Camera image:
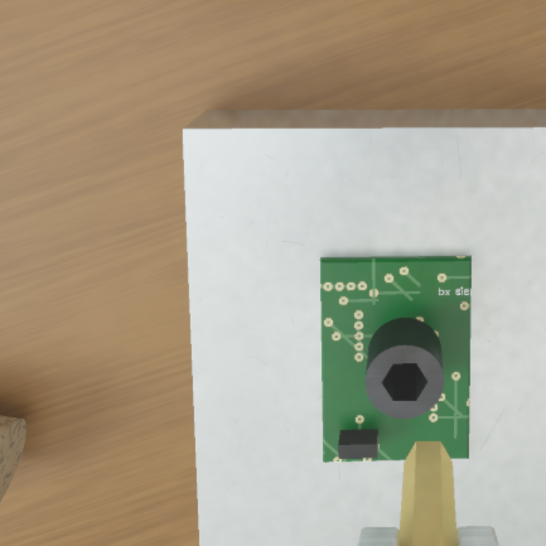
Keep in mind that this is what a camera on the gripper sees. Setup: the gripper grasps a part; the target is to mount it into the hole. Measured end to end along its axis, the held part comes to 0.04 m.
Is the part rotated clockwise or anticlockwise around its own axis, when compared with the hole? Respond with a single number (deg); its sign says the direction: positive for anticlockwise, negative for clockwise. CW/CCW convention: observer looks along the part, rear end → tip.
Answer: 0
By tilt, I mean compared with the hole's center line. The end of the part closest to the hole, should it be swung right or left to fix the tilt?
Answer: It should be swung left.
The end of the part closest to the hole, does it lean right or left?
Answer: It leans right.
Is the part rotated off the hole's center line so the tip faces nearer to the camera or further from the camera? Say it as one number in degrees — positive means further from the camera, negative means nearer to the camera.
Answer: +8
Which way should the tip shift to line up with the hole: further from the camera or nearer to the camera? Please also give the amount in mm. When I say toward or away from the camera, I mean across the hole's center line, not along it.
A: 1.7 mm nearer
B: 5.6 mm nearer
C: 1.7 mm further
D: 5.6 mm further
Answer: B
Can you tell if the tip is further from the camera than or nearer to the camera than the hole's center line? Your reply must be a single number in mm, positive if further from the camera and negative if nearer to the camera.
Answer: +5.6
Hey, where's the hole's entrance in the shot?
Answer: [404, 382]
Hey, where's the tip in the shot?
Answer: [428, 461]
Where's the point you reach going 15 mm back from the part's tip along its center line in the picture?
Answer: [428, 512]
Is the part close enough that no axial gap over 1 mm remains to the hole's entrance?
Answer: No
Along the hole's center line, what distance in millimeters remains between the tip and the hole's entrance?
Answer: 15.2 mm
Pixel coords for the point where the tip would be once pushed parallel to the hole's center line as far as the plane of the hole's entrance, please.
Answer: [425, 408]
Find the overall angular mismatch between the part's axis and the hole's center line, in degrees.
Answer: 8°
